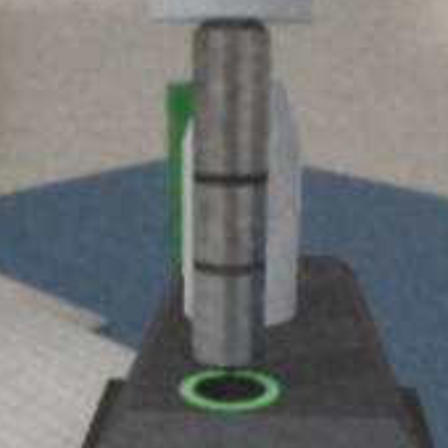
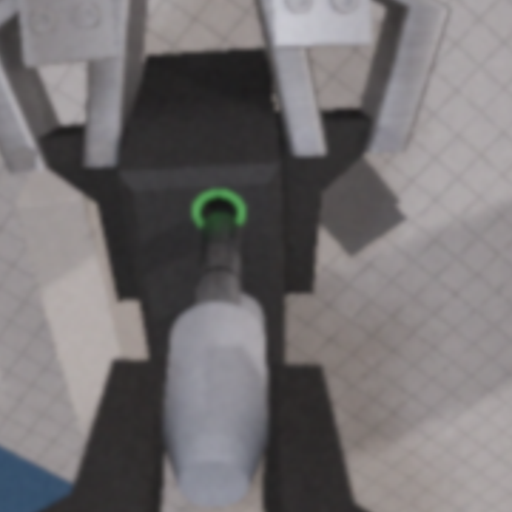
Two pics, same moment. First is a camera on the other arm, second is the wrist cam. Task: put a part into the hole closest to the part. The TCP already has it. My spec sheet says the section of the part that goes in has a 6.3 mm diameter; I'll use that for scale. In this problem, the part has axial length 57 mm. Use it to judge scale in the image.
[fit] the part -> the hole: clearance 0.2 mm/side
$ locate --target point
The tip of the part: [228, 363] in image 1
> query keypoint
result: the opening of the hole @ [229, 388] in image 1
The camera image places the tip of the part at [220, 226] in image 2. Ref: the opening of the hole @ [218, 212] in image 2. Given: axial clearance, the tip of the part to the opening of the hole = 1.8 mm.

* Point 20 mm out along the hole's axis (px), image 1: [233, 163]
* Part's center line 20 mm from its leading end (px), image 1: [230, 139]
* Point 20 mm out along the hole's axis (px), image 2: [216, 282]
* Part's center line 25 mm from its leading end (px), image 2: [218, 317]
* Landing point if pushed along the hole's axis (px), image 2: [221, 220]
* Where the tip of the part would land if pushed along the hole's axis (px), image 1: [228, 381]

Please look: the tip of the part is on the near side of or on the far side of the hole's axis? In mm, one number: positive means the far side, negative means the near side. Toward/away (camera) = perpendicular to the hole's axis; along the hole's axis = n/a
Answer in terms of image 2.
2

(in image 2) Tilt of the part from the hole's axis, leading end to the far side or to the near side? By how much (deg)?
1 degree to the far side

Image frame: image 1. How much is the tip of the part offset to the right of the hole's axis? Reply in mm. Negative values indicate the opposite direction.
0
